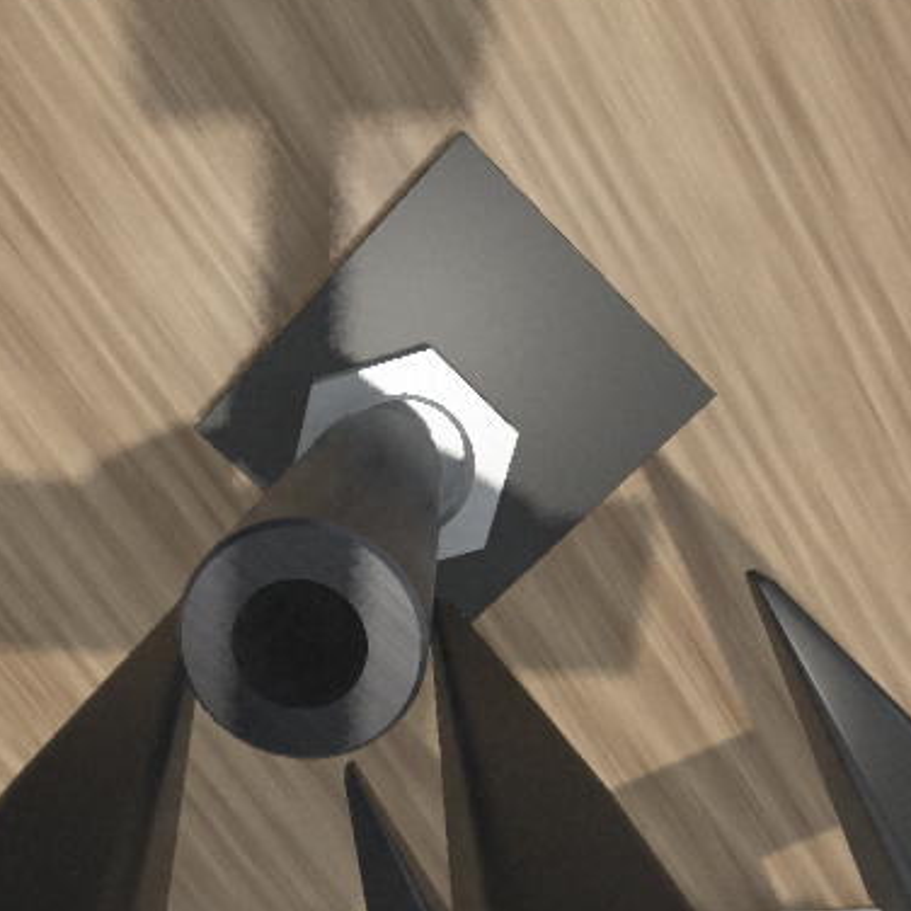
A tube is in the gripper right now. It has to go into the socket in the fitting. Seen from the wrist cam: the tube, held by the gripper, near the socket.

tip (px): (374, 477)
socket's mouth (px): (399, 468)
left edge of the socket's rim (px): (332, 467)
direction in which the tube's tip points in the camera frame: [0.14, -0.26, 0.95]
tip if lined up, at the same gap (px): (401, 477)
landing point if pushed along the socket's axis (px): (374, 468)
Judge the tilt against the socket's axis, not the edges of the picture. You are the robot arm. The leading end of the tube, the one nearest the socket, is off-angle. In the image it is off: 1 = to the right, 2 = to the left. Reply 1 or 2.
1
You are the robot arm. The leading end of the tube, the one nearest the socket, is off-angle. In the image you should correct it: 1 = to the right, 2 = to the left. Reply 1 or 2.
2
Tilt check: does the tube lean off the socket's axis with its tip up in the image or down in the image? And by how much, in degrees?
down, 2.3 deg
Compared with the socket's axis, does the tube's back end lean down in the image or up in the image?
up
